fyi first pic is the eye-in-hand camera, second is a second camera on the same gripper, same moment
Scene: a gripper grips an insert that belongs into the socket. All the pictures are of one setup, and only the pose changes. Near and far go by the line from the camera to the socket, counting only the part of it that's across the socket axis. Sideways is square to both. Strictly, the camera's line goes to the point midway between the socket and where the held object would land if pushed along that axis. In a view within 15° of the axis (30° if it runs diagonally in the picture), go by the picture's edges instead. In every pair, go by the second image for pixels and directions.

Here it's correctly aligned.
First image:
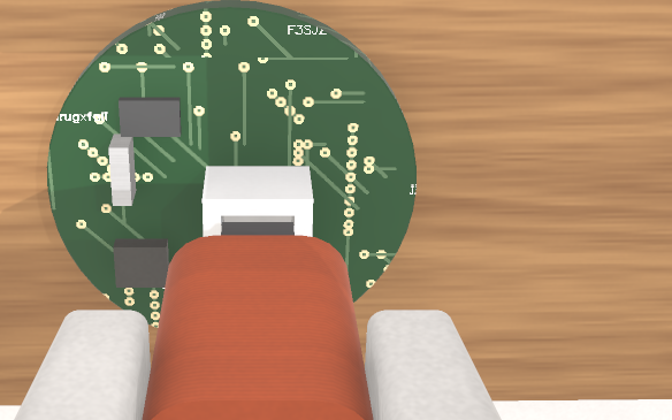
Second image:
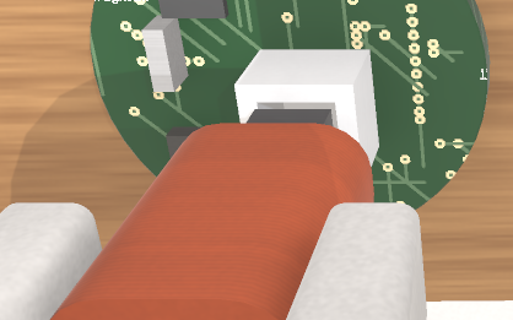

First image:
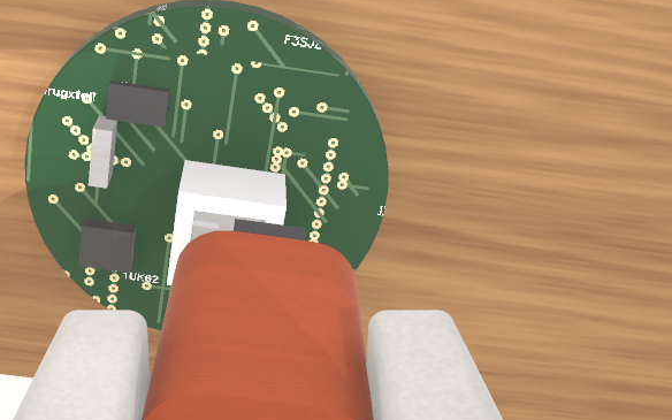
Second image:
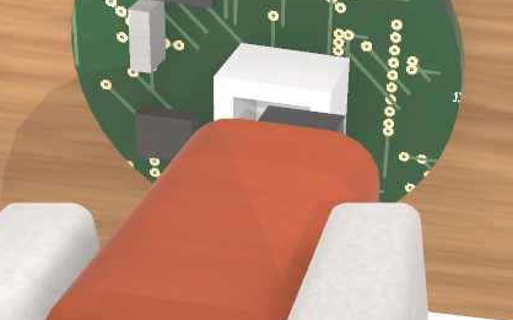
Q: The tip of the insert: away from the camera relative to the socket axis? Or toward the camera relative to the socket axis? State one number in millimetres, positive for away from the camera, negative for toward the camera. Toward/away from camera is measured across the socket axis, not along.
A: -4
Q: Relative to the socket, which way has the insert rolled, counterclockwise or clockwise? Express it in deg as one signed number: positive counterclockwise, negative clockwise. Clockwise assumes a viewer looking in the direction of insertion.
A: 1
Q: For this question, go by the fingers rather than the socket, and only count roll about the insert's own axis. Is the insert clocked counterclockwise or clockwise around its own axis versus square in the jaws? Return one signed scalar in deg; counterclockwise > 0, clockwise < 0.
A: -8

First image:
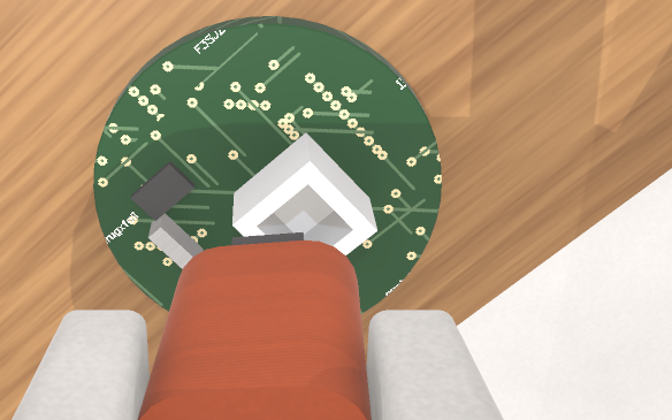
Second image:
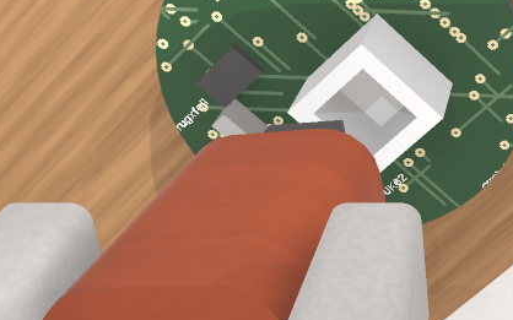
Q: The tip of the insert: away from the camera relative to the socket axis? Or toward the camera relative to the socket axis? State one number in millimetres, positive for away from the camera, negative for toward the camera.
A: 4
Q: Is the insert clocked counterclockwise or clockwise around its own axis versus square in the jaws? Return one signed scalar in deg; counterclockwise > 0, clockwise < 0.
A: 6
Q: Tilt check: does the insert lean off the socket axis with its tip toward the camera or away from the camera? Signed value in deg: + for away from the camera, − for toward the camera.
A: 2

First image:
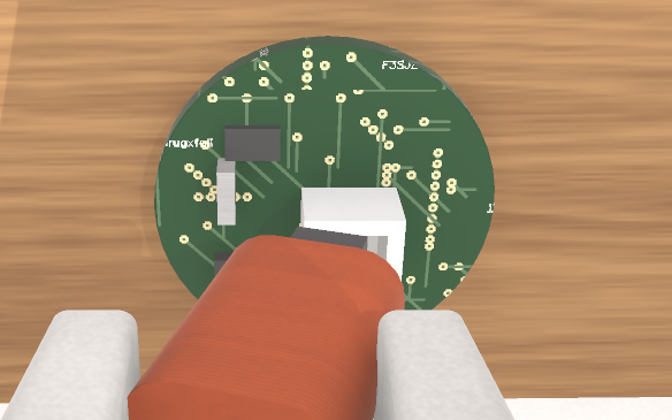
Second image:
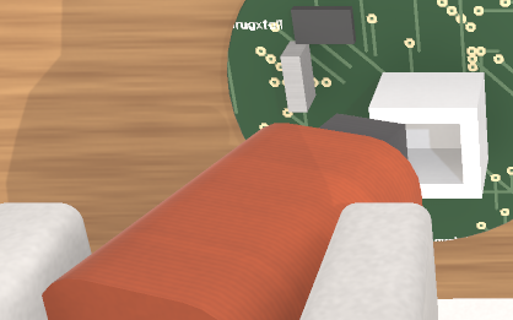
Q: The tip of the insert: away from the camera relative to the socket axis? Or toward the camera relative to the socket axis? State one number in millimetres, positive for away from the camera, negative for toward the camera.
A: -6
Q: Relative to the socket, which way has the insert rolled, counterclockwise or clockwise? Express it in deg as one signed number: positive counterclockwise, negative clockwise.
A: 0
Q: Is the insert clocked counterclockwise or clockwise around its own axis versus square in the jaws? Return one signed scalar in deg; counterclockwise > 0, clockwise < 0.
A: 0

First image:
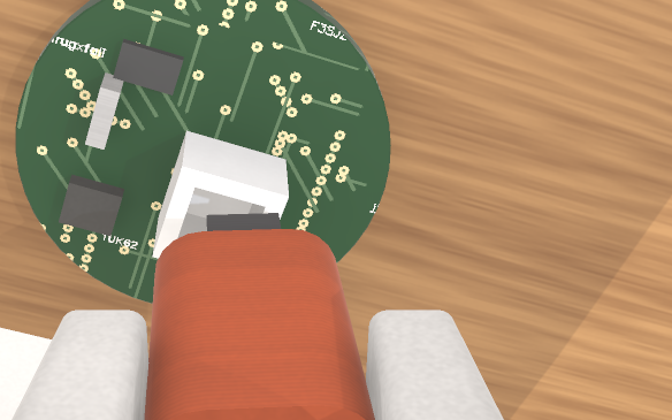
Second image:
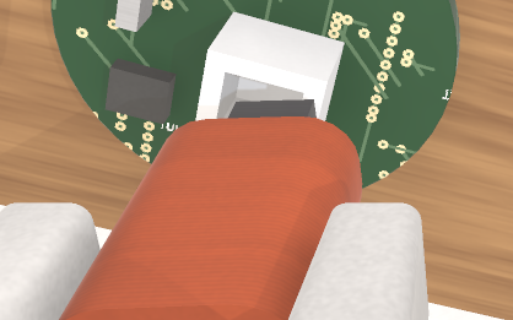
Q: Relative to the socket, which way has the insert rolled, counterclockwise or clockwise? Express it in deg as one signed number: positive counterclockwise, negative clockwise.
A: 18
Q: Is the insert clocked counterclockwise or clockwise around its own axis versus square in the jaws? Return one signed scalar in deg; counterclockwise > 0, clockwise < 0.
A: 0
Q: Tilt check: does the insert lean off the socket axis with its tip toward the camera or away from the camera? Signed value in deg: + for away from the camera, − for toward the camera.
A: 2

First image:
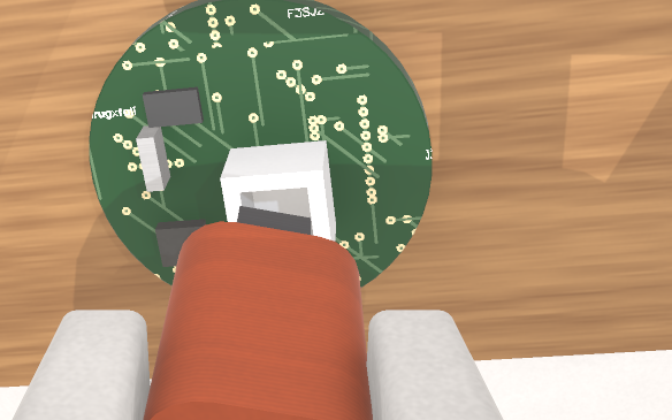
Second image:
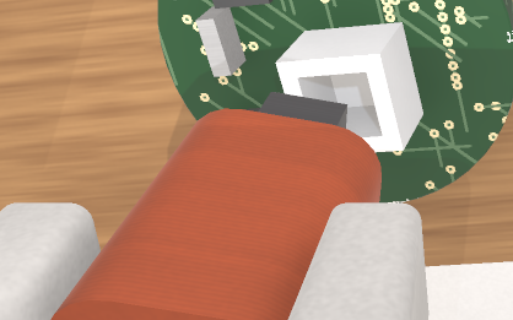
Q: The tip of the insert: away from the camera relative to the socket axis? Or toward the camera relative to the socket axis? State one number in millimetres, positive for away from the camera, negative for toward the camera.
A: -2
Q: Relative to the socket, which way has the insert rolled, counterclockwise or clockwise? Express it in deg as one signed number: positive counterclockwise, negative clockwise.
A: -18
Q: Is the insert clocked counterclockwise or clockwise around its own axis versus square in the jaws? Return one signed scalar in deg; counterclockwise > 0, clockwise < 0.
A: -10
